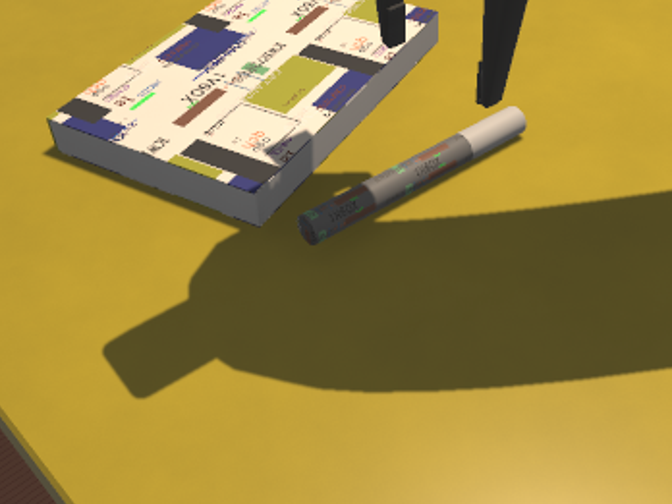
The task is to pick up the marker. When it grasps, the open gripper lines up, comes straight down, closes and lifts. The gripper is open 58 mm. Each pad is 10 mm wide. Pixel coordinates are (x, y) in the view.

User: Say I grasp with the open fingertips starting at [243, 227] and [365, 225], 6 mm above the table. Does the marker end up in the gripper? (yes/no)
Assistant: no
